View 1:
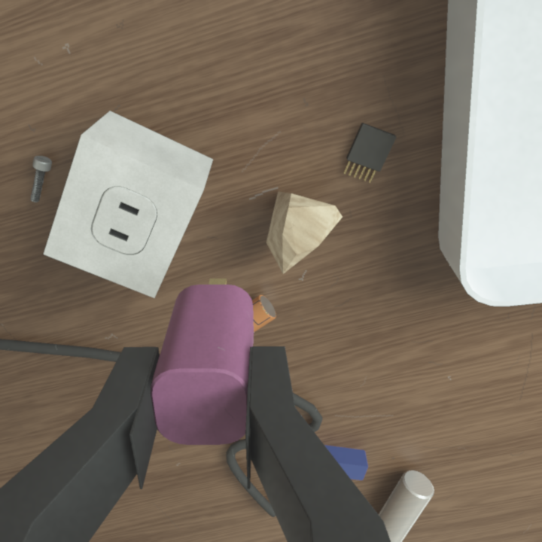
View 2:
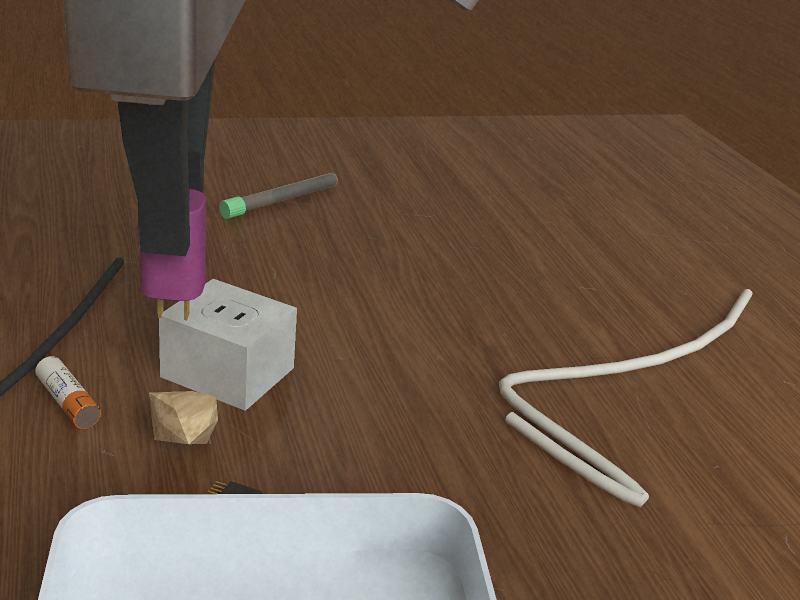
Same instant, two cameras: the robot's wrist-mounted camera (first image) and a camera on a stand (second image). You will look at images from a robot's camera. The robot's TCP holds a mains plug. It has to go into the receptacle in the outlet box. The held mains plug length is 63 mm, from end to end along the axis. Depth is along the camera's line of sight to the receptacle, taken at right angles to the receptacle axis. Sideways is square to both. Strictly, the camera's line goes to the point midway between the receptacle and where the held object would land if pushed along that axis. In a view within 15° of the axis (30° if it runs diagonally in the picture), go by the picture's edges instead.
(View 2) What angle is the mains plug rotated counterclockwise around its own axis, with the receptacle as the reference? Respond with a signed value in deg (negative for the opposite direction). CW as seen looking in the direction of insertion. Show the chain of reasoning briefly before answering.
Across its tip, its midline runs from x=159, y=315 to x=188, y=317
Matched to the receptacle, that would run from x=161, y=311 to x=185, y=320
So it's rolled about 27° counterclockwise
Final answer: 27
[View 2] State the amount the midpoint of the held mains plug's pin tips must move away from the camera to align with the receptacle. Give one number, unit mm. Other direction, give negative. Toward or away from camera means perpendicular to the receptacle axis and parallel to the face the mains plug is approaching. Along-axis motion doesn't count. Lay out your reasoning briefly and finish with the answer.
View 2: tip at x=173, y=316, receptacle at x=229, y=312
View 1: tip at x=219, y=293, receptacle at x=123, y=222
Let g be the gap along the axis, d the offset away from view 2's camera, and s the offset to the right in view 2
s ≈ -28.2 mm
In view 2 it looks -2.3 mm out along the axis: 0.86 g + 0.52 d + 0.02 s = -2.3
In view 1 it looks 44.4 mm across the axis (right is positive): -0.72 d - 0.69 s = 44.4
Solving: g = 18.9 mm, d = -34.6 mm
Final answer: 34.6
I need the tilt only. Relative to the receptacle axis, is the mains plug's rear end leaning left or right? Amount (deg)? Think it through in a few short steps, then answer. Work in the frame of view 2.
Tip at x=173, y=316
30 mm back along its center line: x=173, y=262
If it were straight, that would be at x=173, y=262
The difference has a component of 0.1 px right
At about 2.16 px/mm, that's 0.1 / 2.16 = 0.0 mm
Its rear end leans asin(0.0 / 30) = 0° that way
Final answer: 0°
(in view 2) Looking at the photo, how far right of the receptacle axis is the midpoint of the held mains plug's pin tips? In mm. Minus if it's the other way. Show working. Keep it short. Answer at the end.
Tip at x=173, y=316, receptacle at x=229, y=312
Gap along the axis ≈ 18.6 mm
Pushed straight in, it lands at x=174, y=348
Its miss has a component of 55.6 px left
Scale that way ≈ 1.97 px/mm
Offset = 55.6 / 1.97 = 28.2 mm
Final answer: -28.2
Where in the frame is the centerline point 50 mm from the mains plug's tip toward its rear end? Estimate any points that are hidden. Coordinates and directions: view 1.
x=205, y=379
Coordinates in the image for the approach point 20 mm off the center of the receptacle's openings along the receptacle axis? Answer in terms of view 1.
x=110, y=244
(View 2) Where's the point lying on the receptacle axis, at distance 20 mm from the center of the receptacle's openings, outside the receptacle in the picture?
x=230, y=279
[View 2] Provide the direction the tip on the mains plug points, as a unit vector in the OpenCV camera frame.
[-0.10, 0.86, 0.49]
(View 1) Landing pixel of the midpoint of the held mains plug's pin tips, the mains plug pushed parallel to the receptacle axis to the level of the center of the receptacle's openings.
x=222, y=270
